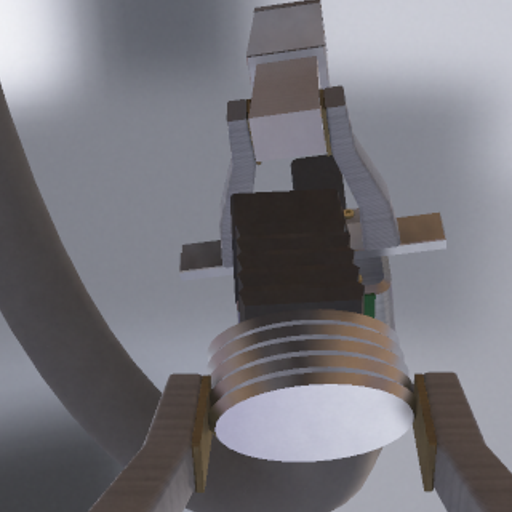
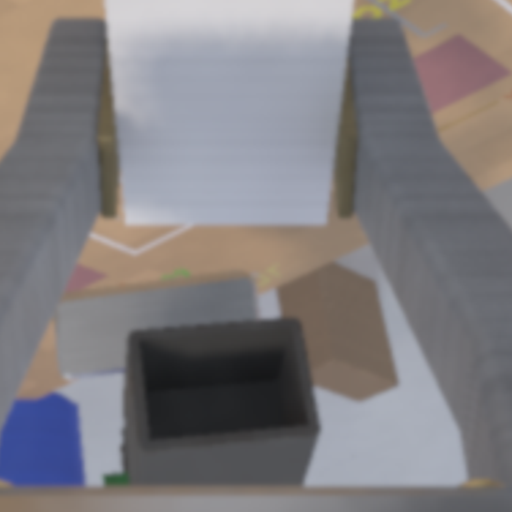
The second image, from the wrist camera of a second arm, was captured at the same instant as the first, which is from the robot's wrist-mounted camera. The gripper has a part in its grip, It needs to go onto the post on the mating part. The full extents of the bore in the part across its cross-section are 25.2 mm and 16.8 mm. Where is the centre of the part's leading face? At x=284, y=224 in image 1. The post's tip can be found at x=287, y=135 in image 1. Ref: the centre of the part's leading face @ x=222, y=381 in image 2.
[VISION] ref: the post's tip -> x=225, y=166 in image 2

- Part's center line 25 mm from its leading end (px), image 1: x=292, y=272
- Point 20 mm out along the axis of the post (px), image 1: x=286, y=158
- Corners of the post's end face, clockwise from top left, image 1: x=248, y=118, x=320, y=108, x=325, y=152, x=256, y=162
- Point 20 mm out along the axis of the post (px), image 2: x=224, y=242
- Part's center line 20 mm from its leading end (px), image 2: x=212, y=434
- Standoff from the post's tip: 67.4 mm
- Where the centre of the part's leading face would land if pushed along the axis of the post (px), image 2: x=225, y=166
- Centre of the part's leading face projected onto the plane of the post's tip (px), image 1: x=287, y=135

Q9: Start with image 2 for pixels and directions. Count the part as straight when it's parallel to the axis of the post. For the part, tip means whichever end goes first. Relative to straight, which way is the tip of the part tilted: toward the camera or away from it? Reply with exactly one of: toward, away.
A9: away

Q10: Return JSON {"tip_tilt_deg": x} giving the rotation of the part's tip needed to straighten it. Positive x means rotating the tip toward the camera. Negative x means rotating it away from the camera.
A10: {"tip_tilt_deg": 3}

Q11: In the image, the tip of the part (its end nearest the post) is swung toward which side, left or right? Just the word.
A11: right

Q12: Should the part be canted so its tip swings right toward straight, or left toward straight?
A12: Left

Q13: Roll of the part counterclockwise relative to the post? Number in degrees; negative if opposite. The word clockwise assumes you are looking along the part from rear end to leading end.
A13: -7

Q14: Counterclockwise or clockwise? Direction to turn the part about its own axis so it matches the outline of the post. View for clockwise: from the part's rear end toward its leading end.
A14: Counterclockwise

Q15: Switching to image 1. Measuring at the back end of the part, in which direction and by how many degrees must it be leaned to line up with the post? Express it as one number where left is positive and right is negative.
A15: +5°

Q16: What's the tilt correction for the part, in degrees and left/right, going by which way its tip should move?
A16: 5° right
